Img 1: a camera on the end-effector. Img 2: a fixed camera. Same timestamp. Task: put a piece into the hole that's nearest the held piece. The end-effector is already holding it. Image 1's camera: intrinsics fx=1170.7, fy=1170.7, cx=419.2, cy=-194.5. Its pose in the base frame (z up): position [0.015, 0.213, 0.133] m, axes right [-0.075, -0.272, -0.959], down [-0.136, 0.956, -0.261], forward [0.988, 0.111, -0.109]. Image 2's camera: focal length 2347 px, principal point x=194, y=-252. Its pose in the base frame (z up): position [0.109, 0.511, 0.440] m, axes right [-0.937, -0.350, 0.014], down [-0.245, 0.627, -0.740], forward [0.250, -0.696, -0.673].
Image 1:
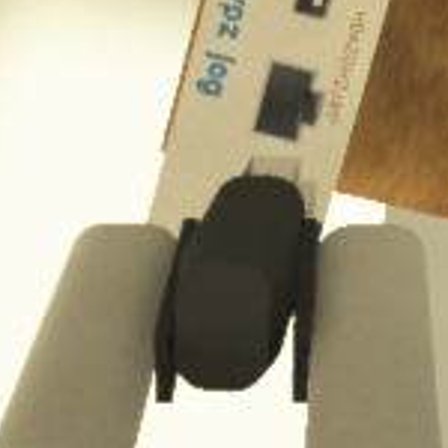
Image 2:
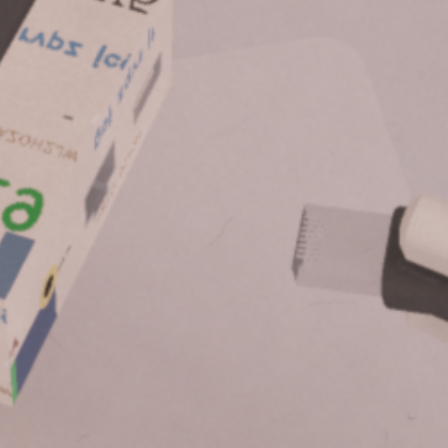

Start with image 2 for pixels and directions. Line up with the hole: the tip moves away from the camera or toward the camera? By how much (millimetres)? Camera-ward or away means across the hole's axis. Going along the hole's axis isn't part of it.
0 mm
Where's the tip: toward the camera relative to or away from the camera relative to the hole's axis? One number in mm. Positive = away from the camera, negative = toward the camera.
0
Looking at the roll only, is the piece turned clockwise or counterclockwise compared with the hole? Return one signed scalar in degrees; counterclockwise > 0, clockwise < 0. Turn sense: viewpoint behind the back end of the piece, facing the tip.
14.1
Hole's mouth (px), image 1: x=284, y=101
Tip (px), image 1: x=275, y=197
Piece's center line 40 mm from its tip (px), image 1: x=222, y=324
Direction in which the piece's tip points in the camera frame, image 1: [0.01, 0.00, 1.00]
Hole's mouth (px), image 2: x=100, y=183
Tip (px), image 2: x=299, y=244
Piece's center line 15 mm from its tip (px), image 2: x=389, y=256
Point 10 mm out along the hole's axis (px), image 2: x=155, y=200
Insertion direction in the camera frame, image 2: [-0.94, -0.25, 0.25]
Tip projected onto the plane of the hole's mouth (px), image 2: x=100, y=181
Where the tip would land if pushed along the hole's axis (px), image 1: x=285, y=99
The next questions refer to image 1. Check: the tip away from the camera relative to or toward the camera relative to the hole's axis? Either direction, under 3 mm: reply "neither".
neither
